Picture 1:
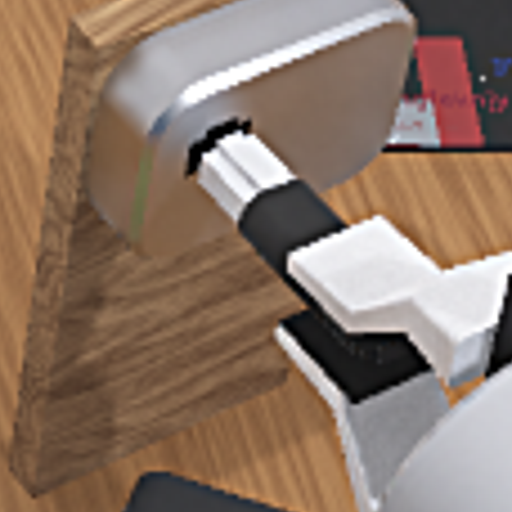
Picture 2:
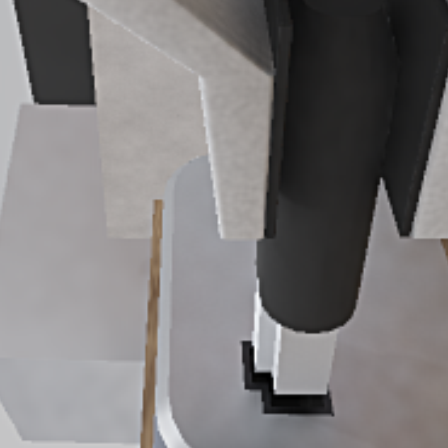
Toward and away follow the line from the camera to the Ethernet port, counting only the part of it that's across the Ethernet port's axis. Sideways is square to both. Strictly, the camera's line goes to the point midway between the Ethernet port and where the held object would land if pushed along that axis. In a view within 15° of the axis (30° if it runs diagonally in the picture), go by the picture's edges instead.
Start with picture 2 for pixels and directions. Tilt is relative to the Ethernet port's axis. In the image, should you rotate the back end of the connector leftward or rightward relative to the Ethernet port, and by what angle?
Rightward, 3.2°
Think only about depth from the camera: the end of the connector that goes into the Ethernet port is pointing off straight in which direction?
Away from the camera
